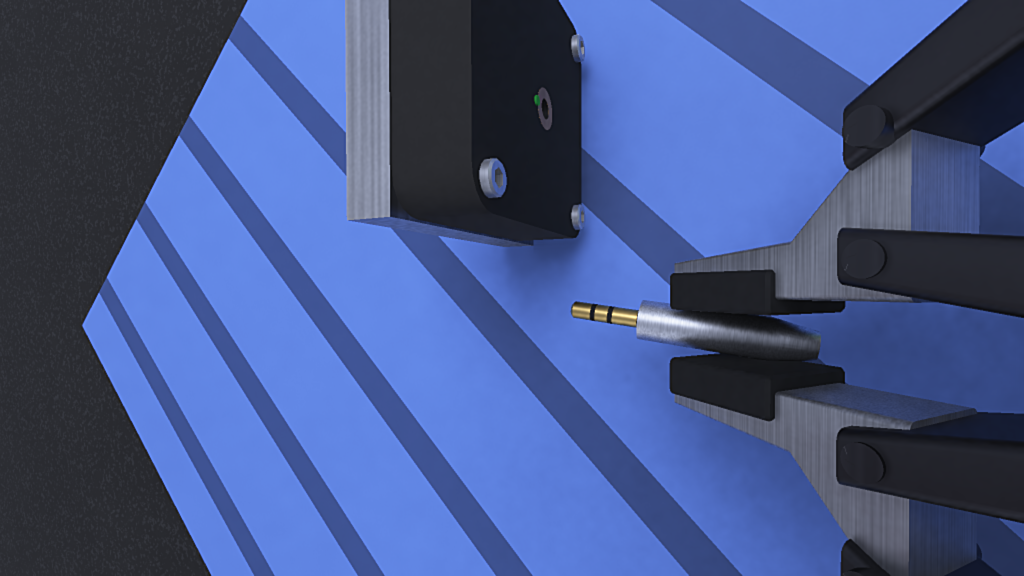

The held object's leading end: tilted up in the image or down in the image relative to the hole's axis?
up
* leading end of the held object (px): [572, 309]
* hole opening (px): [545, 109]
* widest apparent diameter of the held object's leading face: 12 px
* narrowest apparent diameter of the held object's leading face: 4 px
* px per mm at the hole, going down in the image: 4.9
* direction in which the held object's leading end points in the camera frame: [-0.90, -0.13, 0.42]
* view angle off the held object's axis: 72°
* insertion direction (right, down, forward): [-0.91, 0.00, 0.42]
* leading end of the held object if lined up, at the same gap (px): [572, 104]
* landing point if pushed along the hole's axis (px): [545, 308]
